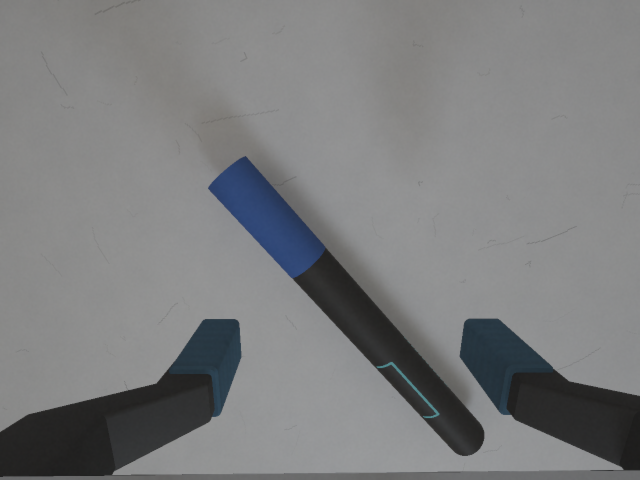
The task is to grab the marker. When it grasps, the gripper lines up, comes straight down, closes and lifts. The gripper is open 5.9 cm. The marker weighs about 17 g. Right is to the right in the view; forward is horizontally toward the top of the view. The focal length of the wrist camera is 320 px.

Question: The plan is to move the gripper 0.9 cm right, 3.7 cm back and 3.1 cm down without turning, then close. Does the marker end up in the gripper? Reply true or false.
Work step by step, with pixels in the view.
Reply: Open fingertips: (286, 380) and (437, 379)
Their height above the table: 0.8 cm
Way in: a finger hits the marker at (444, 404).
Answer: false

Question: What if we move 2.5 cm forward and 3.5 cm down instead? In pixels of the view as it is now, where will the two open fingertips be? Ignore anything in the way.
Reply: (258, 220) and (425, 220)
